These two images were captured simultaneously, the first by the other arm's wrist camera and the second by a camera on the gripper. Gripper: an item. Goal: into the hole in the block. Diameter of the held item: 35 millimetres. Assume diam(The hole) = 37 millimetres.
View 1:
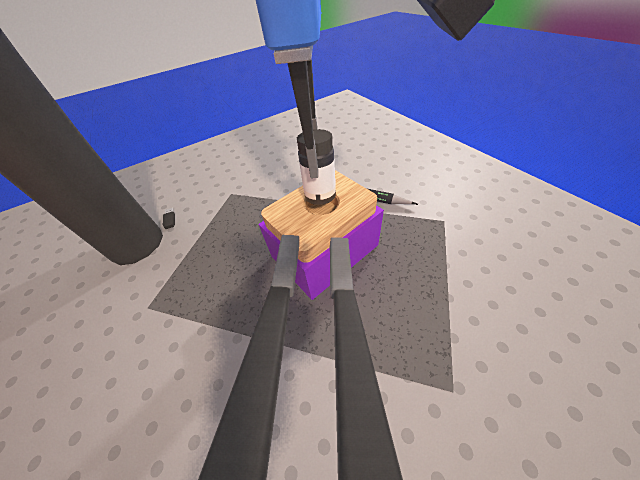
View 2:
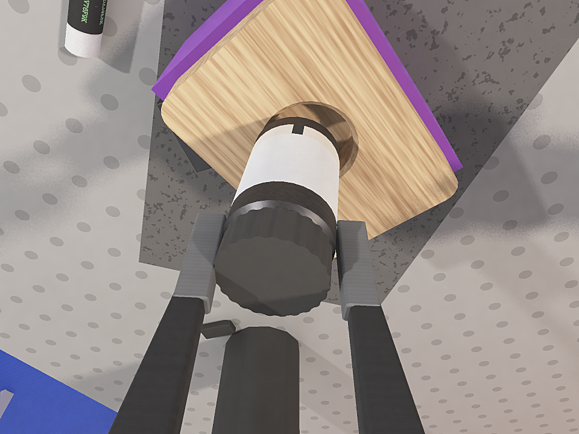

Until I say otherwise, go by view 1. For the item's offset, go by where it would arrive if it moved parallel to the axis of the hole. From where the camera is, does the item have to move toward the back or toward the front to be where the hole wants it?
front

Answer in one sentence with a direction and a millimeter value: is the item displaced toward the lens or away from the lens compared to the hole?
It is displaced 5.0 mm away from the lens.

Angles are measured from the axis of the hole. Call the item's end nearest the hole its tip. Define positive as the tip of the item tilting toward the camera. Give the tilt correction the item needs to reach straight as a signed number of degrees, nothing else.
-5.8

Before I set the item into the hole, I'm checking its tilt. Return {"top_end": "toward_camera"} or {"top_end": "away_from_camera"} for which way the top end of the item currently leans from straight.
{"top_end": "away_from_camera"}
